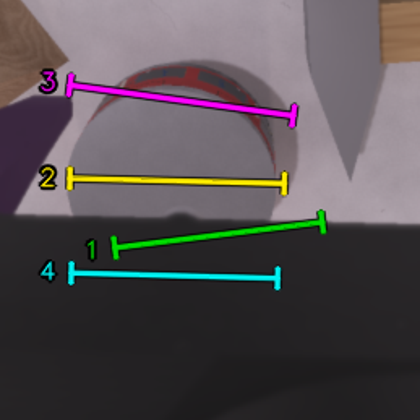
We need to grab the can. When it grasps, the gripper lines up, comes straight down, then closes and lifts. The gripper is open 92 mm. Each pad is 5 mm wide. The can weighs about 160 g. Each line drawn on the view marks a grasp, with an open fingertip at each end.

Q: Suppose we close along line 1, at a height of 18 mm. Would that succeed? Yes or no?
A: No
